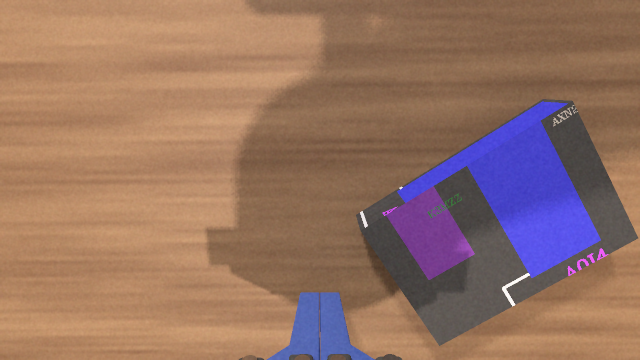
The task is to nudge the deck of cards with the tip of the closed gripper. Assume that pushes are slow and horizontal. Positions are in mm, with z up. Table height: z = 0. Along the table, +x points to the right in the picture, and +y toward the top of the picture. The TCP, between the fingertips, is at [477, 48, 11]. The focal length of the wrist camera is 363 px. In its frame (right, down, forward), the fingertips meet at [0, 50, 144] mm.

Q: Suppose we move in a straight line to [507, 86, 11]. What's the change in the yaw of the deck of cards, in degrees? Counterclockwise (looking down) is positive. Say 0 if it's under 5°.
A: -20
